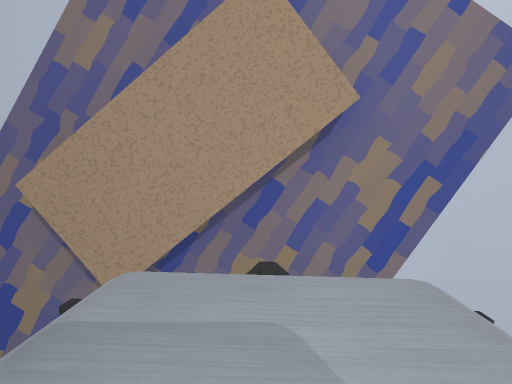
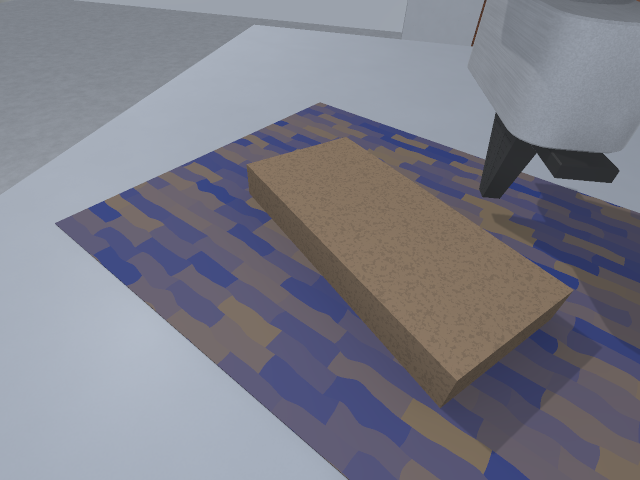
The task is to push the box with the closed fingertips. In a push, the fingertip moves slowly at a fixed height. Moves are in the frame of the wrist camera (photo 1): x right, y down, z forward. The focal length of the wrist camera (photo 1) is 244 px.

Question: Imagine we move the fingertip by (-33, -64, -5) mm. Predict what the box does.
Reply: It slides, and turns counterclockwise by about 5° (seen from above).
